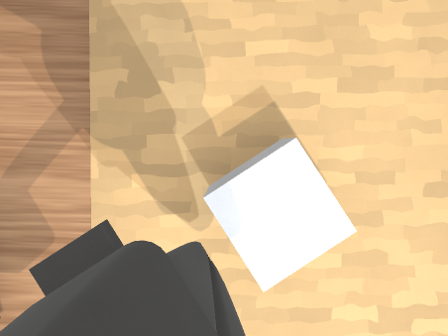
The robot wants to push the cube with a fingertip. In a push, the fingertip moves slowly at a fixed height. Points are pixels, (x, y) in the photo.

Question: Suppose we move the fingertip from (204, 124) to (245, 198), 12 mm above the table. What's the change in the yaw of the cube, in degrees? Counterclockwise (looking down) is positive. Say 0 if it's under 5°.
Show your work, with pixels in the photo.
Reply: In the photo, it goes mostly down.
The center of mass is at (274, 205). Projected to the push's height, it's at (271, 201).
The push's line passes left of the center of mass.
Pushing down, left of the center of mass, turns it counterclockwise.
Answer: 15
